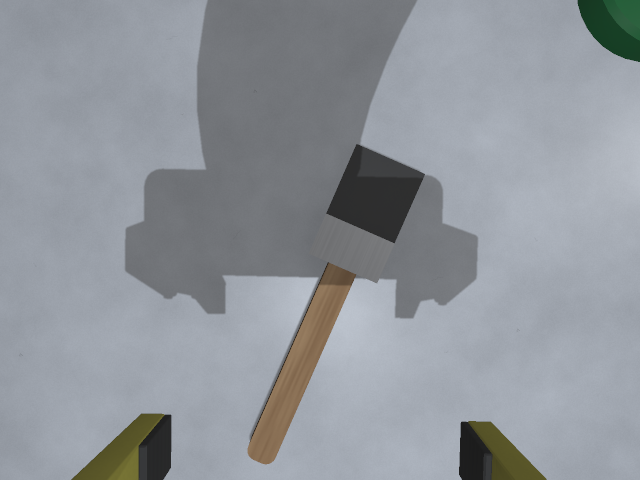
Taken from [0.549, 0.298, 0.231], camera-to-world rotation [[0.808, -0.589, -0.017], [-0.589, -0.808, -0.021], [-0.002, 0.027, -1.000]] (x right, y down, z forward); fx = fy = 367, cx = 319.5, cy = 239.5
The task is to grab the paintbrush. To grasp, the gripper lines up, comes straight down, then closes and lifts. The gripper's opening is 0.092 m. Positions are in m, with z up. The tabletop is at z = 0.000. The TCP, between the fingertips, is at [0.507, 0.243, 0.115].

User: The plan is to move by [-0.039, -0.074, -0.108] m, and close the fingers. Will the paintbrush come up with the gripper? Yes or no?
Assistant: No

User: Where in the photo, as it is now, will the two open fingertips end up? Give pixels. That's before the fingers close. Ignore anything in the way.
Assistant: [263, 472] and [411, 476]
